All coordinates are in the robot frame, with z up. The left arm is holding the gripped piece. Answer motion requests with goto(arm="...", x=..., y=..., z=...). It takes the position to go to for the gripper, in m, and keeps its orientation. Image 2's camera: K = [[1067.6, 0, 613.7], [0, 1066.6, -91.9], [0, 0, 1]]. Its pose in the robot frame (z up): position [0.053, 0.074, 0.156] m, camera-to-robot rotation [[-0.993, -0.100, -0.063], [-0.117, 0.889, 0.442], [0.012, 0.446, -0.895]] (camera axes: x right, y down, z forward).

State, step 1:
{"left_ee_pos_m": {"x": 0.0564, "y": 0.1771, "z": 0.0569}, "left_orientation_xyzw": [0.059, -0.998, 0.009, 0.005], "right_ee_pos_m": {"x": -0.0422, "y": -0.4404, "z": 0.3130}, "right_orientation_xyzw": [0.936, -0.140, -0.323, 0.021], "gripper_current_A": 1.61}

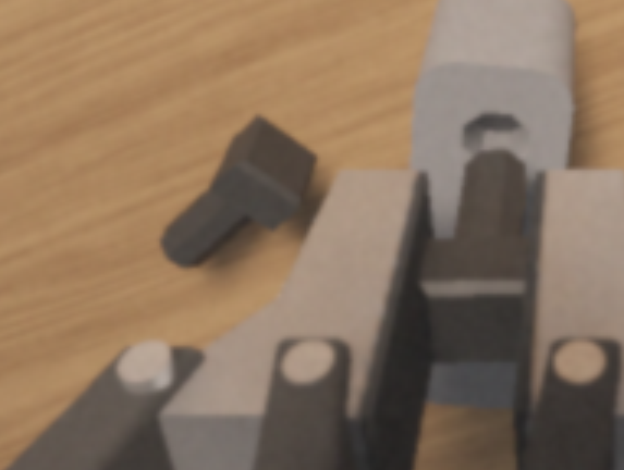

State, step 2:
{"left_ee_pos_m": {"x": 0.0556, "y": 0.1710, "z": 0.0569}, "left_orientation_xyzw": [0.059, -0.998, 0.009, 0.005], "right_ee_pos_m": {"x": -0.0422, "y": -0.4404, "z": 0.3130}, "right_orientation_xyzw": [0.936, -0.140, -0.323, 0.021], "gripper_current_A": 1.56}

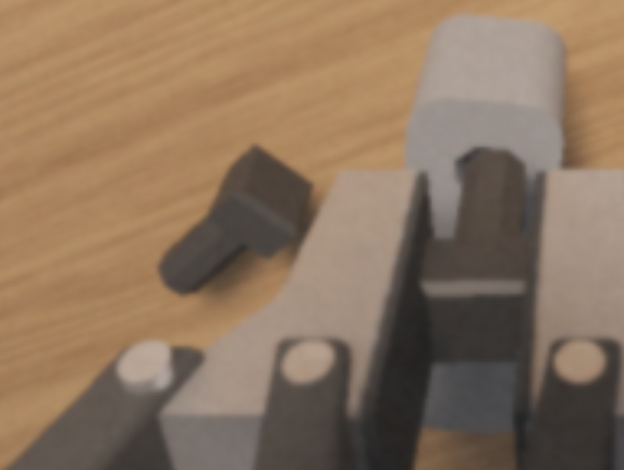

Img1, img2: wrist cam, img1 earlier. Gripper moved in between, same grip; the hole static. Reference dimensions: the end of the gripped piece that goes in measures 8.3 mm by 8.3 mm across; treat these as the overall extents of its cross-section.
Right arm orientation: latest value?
[0.936, -0.140, -0.323, 0.021]
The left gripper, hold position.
goto(arm="left", x=0.0556, y=0.1710, z=0.0569)
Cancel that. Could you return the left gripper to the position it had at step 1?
goto(arm="left", x=0.0564, y=0.1771, z=0.0569)
